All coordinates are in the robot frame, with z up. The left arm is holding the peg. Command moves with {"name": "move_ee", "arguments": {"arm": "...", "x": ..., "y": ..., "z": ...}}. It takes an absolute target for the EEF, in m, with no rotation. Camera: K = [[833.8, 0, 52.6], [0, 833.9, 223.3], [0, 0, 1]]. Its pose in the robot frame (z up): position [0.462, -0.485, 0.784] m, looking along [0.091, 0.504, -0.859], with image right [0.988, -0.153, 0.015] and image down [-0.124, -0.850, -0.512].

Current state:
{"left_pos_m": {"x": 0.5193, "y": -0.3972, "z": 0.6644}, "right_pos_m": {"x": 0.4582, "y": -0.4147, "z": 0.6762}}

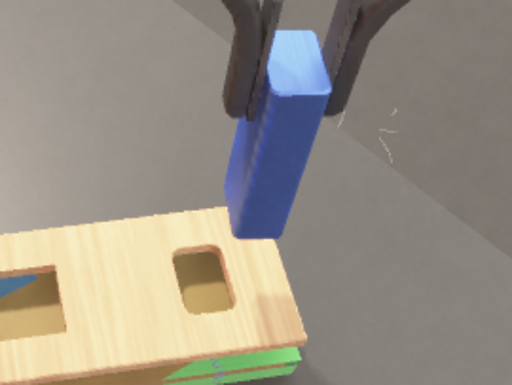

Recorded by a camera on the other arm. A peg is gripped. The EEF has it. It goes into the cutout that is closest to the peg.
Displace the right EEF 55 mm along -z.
{"name": "move_ee", "arguments": {"arm": "right", "x": 0.4582, "y": -0.4147, "z": 0.6212}}
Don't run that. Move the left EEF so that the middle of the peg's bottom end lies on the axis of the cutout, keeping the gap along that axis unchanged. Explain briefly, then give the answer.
Now at {"x": 0.5193, "y": -0.3972, "z": 0.6644}
Move by {"x": -0.0061, "y": -0.0012, "z": 0.0000}
x: 0.5193 - 0.0061 = 0.5132
y: -0.3972 - 0.0012 = -0.3984
z: 0.6644 + 0.0000 = 0.6644
=> {"name": "move_ee", "arguments": {"arm": "left", "x": 0.5132, "y": -0.3984, "z": 0.6644}}
